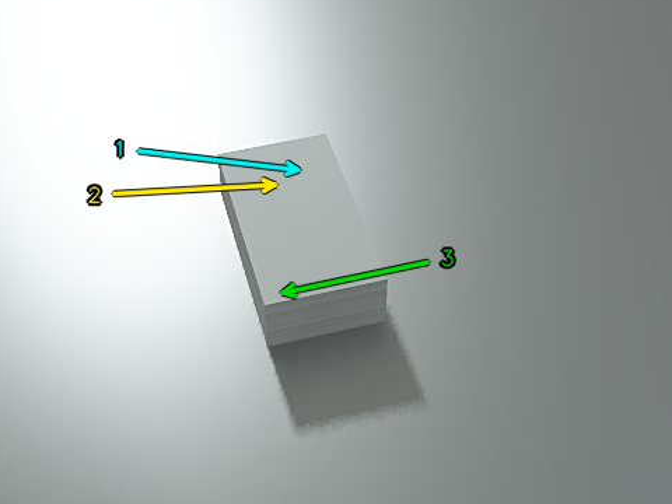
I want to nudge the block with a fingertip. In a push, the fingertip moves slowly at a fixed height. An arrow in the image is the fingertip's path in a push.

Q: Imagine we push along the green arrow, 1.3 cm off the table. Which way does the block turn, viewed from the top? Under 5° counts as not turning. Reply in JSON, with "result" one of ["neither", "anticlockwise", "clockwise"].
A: {"result": "clockwise"}
